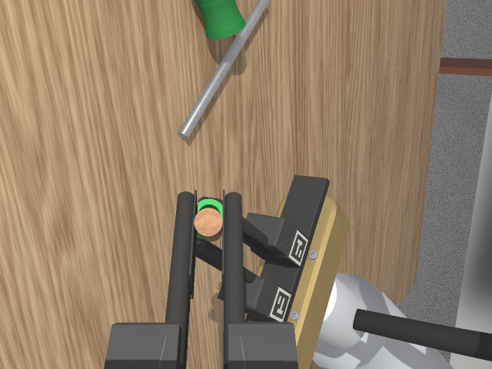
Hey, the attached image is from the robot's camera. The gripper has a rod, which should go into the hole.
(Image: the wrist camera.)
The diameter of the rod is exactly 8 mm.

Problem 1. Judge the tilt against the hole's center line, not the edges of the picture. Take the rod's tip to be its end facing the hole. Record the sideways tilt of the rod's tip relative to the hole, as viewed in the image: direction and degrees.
Right, 9°

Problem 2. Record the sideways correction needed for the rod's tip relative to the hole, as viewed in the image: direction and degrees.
Left, 9°

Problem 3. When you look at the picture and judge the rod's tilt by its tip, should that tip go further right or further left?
The tip should go further left.

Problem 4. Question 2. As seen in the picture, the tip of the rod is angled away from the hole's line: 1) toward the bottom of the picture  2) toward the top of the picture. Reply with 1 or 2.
2

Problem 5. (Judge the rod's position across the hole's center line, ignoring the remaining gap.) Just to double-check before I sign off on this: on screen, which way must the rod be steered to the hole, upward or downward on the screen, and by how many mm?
Upward, 7 mm
